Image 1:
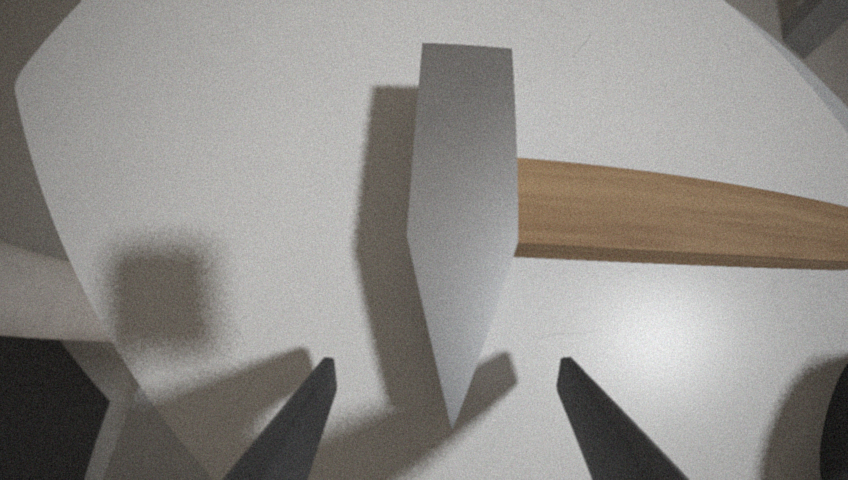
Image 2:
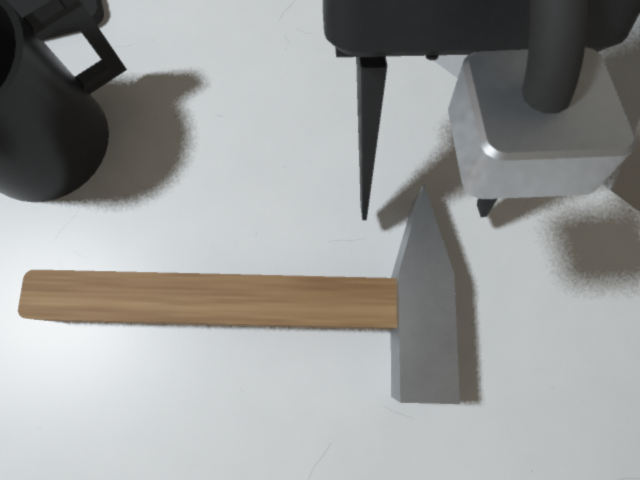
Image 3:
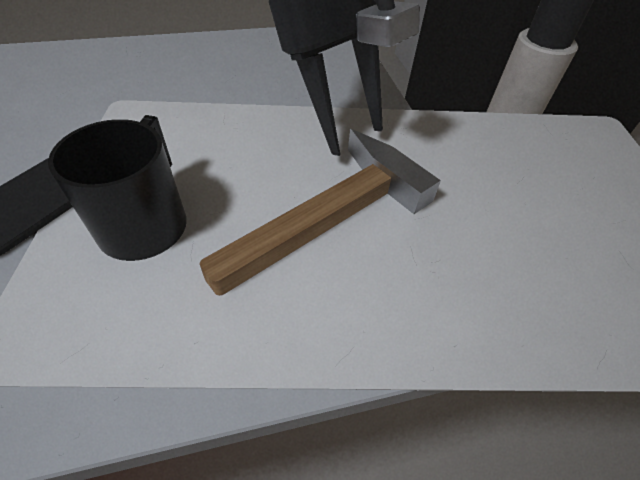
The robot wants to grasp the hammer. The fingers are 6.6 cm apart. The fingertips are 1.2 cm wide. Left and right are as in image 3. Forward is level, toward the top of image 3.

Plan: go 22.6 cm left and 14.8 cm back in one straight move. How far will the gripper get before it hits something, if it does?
About 3.1 cm
